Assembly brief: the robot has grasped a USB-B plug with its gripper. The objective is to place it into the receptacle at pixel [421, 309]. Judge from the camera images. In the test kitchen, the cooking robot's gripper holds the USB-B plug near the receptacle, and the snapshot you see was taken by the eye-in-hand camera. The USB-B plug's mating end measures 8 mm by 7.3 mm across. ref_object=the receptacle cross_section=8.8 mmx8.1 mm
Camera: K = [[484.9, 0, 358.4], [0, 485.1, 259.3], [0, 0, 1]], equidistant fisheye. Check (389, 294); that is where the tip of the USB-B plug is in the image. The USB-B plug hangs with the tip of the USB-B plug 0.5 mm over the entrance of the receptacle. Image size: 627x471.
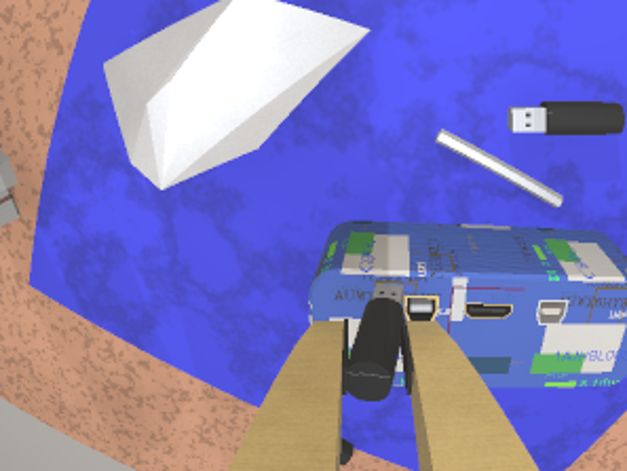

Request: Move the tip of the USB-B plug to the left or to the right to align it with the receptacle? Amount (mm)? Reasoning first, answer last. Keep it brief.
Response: Tip at (389, 294), receptacle at (421, 309)
Gap along the axis ≈ 0.5 mm
Pushed straight in, it lands at (389, 293)
Its miss has a component of 31.1 px to the left
Scale that way ≈ 3.32 px/mm
Offset = 31.1 / 3.32 = 9.4 mm
So: Right, 9.4 mm

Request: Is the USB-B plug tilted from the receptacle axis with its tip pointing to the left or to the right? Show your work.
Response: Tip at (389, 294)
30 mm back along its center line: (374, 355)
If it were straight, that would be at (386, 354)
The difference has a component of 12.1 px to the left
At about 4.08 px/mm, that's 12.1 / 4.08 = 3.0 mm
Its rear end leans asin(3.0 / 30) = 6° that way, so its tip points to the right
So: Right

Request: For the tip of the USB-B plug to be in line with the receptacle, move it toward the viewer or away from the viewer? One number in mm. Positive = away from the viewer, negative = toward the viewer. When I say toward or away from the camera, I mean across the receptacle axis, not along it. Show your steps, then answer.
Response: Tip at (389, 294), receptacle at (421, 309)
Gap along the axis ≈ 0.5 mm
Pushed straight in, it lands at (389, 293)
Its miss has a component of 16.5 px toward the viewer
Scale that way ≈ 2.87 px/mm
Offset = 16.5 / 2.87 = 5.7 mm
So: +5.7

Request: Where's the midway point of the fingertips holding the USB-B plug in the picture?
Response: (374, 331)

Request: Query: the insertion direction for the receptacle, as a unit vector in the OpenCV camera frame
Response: [0.08, -0.43, 0.90]

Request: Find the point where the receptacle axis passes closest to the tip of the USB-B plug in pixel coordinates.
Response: (421, 310)
